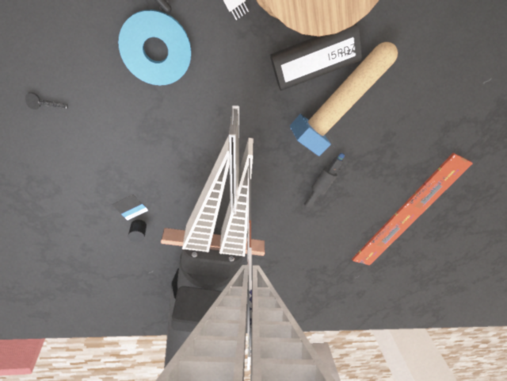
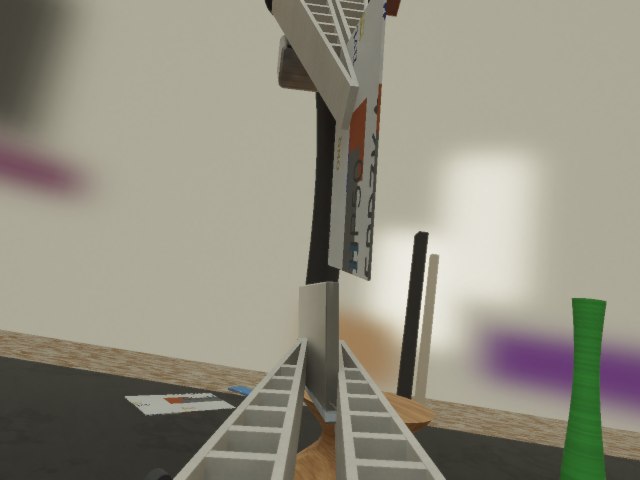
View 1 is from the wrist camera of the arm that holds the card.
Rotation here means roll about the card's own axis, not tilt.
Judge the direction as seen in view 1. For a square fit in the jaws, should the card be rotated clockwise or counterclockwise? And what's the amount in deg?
0 deg
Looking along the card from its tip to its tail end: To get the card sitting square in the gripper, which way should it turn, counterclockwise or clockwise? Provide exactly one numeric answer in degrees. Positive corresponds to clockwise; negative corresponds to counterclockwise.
0
